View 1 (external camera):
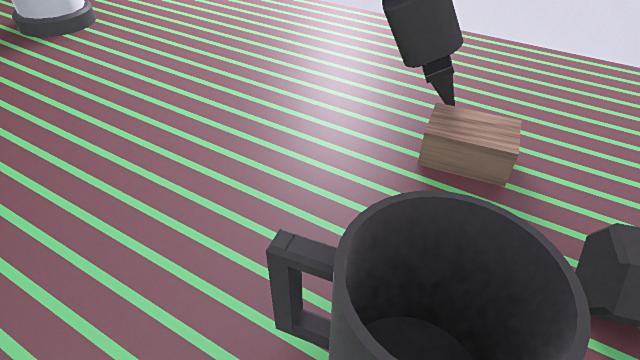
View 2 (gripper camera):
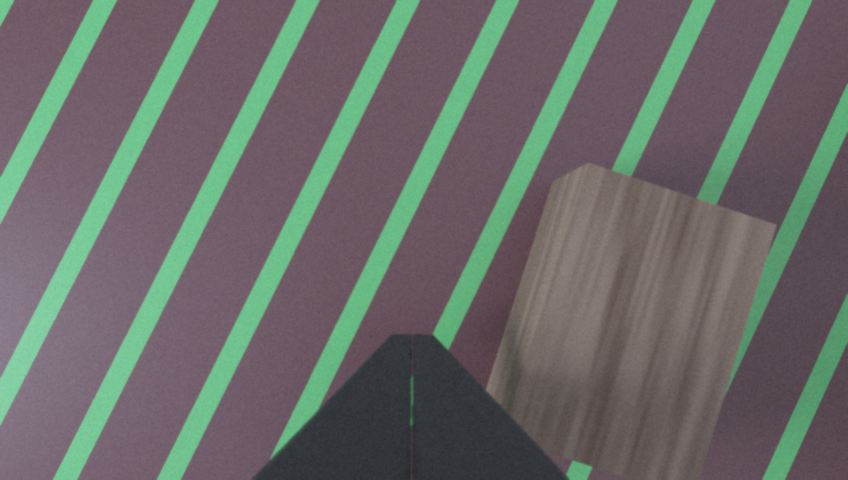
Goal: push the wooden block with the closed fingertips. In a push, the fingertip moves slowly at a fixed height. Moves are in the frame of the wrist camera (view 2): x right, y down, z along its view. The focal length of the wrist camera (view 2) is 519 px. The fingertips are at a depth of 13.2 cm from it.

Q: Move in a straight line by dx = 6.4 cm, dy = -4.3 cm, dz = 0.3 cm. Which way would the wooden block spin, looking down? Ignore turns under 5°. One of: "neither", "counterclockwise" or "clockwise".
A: clockwise
